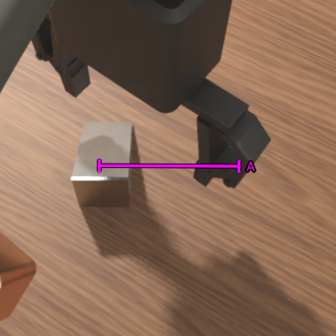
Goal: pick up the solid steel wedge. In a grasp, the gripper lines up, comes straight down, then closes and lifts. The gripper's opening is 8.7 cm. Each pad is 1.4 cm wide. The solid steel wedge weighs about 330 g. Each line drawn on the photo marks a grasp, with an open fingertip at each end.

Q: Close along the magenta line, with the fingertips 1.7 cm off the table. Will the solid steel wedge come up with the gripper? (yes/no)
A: no
